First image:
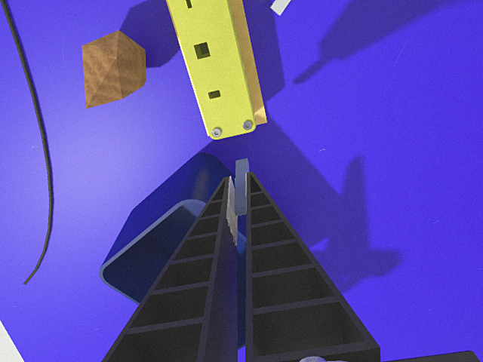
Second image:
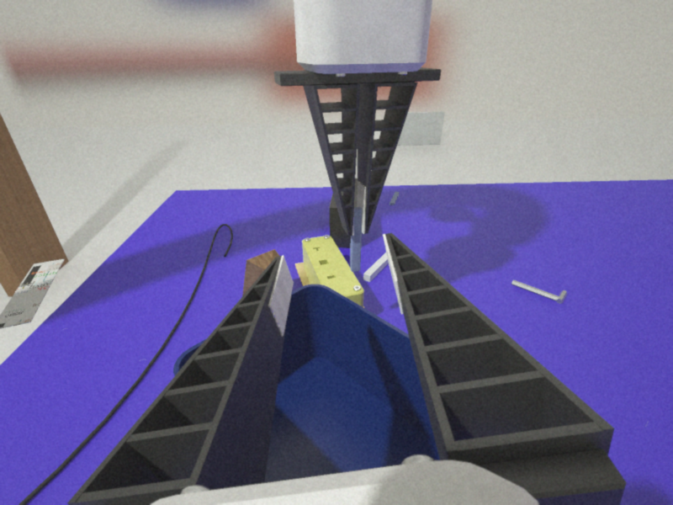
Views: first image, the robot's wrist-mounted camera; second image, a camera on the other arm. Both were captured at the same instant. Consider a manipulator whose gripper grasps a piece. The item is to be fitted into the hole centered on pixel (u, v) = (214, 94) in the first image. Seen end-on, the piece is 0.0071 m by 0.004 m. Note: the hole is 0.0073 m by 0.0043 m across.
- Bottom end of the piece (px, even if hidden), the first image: (242, 162)
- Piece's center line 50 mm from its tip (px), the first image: (242, 211)
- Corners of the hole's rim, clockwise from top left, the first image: (207, 92), (219, 89), (221, 96), (209, 99)
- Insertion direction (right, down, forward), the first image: [0.00, -0.49, 0.87]
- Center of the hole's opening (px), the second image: (331, 277)
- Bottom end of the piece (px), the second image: (355, 270)
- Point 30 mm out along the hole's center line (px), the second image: (330, 246)
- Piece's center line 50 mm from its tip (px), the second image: (356, 208)
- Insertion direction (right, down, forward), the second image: [0.01, 0.86, 0.50]
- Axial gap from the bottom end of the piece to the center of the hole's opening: 27.4 mm
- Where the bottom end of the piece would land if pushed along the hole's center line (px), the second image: (354, 299)
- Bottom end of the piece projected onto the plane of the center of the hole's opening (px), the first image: (242, 144)
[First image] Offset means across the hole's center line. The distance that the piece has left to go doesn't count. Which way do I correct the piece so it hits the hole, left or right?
left
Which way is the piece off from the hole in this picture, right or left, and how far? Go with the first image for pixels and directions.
Right, 21.1 mm
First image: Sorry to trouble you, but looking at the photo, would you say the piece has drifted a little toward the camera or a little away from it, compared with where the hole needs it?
away
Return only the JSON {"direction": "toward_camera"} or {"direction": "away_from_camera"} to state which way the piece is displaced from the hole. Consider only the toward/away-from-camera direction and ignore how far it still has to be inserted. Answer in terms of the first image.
{"direction": "away_from_camera"}
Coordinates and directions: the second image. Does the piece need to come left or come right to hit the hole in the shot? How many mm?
Left, 19.3 mm
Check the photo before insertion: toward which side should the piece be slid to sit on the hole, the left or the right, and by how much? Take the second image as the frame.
The left, 19.3 mm
